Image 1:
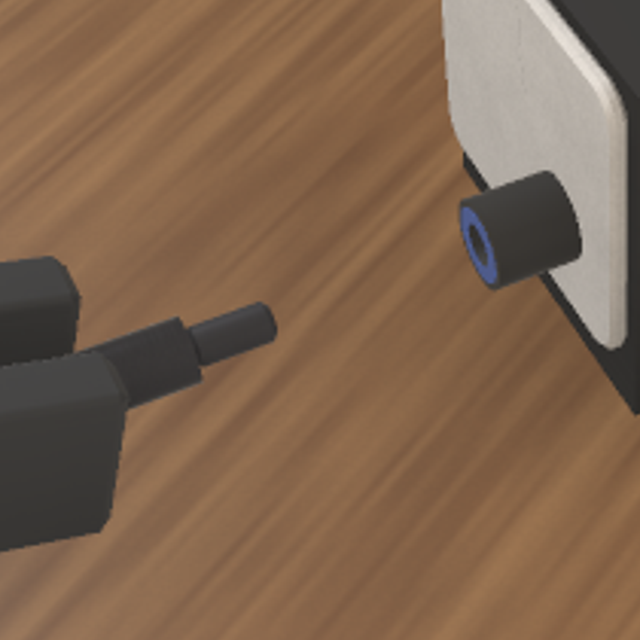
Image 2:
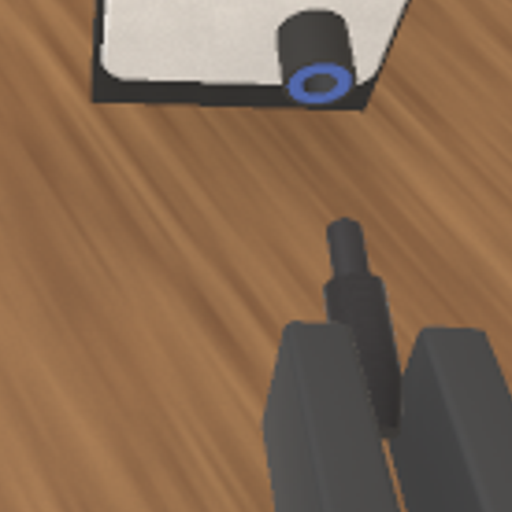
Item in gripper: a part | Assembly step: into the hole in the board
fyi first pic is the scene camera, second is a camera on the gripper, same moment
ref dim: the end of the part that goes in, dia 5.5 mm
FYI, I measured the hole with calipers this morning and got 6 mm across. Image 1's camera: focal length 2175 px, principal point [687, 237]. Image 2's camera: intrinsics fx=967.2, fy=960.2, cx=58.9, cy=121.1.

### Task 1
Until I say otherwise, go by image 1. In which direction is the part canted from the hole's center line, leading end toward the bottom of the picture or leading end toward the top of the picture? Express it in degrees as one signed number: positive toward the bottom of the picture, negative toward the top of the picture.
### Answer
0.1
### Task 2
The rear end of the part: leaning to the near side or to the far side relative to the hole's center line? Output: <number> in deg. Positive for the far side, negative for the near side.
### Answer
-0.2
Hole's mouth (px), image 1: [478, 245]
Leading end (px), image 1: [272, 319]
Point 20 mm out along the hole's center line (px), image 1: [336, 296]
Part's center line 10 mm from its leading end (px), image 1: [196, 346]
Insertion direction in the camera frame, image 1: [0.87, -0.33, 0.35]
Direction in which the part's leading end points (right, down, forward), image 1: [0.87, -0.33, 0.36]
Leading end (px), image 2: [343, 224]
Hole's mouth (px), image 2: [319, 83]
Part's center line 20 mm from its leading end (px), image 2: [362, 343]
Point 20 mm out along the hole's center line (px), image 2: [335, 178]
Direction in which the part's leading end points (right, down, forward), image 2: [0.04, -0.79, 0.61]
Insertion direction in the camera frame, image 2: [0.04, -0.79, 0.61]
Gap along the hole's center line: 28.8 mm
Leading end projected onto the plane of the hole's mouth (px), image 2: [319, 83]
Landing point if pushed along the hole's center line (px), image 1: [478, 244]
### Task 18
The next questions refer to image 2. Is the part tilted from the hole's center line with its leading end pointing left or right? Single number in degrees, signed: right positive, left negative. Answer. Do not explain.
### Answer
-0.1
